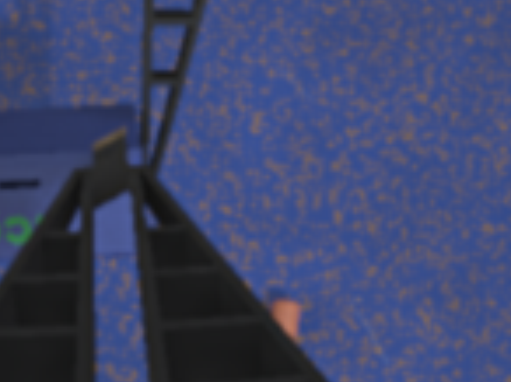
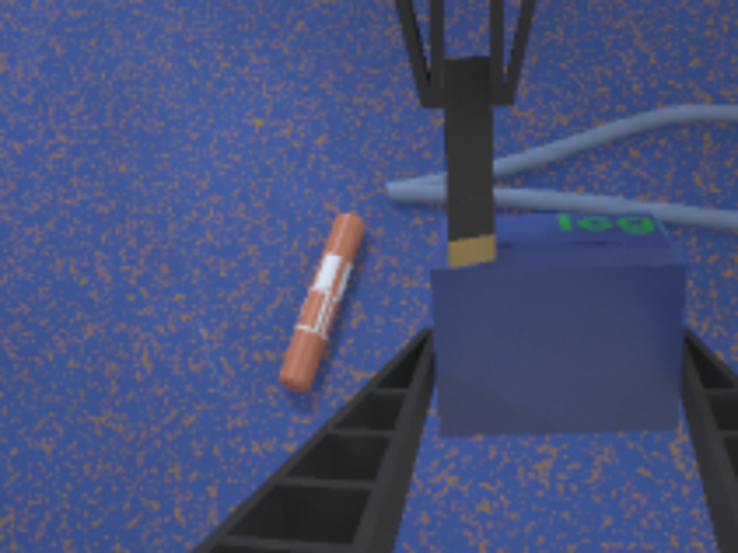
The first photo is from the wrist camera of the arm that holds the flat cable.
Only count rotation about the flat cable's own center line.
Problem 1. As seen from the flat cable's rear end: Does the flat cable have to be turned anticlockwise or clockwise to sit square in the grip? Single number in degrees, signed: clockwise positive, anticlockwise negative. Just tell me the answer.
28
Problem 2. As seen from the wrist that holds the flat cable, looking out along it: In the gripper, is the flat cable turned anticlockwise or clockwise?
anticlockwise
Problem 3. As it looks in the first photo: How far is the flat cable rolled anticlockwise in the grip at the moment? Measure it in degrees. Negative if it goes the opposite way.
28
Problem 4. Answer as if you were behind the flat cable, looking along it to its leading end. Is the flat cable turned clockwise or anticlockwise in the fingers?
anticlockwise
